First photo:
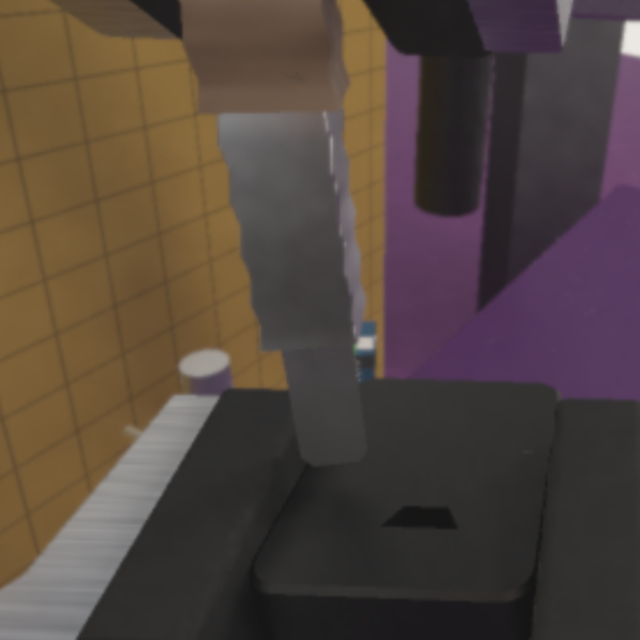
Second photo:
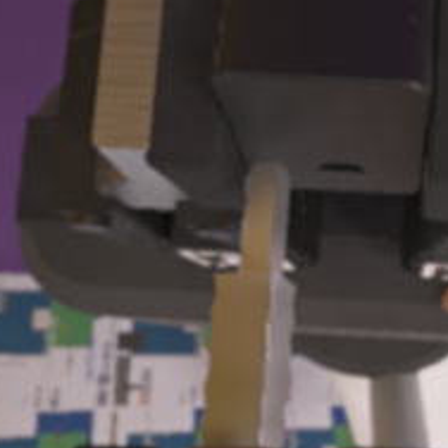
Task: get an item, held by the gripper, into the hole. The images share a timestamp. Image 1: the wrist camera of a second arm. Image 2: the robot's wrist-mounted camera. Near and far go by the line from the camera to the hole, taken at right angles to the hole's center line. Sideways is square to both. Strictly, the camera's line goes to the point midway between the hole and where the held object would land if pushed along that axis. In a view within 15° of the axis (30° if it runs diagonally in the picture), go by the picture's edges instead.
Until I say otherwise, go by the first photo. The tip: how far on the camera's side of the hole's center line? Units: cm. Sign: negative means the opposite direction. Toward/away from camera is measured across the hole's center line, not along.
-0.6
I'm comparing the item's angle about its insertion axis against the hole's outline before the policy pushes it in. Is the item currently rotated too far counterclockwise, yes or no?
Yes.
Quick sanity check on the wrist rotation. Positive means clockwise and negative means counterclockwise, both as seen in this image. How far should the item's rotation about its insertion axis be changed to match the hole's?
13.5°
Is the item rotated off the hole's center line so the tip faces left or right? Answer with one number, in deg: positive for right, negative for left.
-0.8
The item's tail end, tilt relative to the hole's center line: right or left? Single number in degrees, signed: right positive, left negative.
0.8
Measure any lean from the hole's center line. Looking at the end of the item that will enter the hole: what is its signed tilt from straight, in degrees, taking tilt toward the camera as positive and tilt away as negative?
-2.1°
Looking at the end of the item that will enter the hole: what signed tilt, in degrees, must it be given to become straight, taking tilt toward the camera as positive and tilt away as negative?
2.1°
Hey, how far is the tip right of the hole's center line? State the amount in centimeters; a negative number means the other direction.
-0.5
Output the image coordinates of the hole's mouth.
[422, 517]
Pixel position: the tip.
[337, 459]
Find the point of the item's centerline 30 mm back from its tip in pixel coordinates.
[268, 28]
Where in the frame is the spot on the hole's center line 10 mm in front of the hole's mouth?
[408, 396]
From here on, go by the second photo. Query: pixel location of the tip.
[266, 164]
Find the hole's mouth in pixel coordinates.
[341, 167]
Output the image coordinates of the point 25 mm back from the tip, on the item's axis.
[243, 433]
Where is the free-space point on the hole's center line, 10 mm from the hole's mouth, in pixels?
[333, 261]
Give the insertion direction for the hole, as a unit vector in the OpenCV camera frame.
[0.05, -0.95, 0.32]
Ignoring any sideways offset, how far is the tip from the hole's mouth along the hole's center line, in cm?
0.2 cm
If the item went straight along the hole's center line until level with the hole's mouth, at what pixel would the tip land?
[268, 148]
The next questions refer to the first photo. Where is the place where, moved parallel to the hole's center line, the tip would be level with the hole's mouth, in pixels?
[341, 478]
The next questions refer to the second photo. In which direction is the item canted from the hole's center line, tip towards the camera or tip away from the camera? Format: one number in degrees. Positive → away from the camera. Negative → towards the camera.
-1.3
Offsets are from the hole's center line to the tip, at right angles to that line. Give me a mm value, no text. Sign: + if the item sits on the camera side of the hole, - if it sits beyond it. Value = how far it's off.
2
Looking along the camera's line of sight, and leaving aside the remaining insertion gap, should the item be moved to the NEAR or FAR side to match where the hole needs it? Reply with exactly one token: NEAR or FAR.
FAR
